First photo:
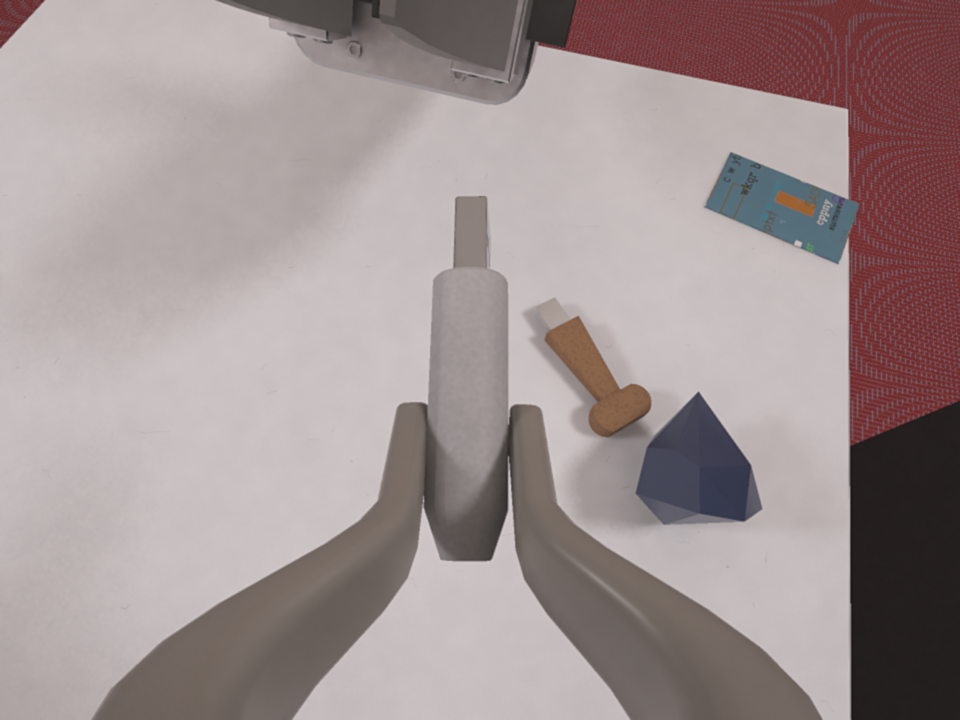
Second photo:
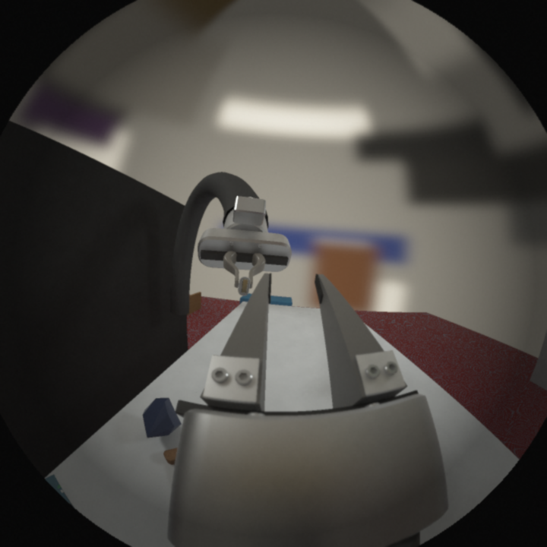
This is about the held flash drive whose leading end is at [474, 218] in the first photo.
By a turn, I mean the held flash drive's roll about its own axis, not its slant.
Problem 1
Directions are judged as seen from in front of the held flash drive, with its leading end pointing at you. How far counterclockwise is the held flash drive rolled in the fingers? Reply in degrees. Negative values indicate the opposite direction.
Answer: -4.9

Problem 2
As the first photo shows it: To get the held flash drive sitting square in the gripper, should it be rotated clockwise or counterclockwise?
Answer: clockwise

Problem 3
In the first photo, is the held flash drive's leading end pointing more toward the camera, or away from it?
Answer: away

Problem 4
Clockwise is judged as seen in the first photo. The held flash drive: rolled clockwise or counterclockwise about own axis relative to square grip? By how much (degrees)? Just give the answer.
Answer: 4.9 degrees counterclockwise

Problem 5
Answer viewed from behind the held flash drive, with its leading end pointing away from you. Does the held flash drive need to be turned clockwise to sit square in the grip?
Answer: yes
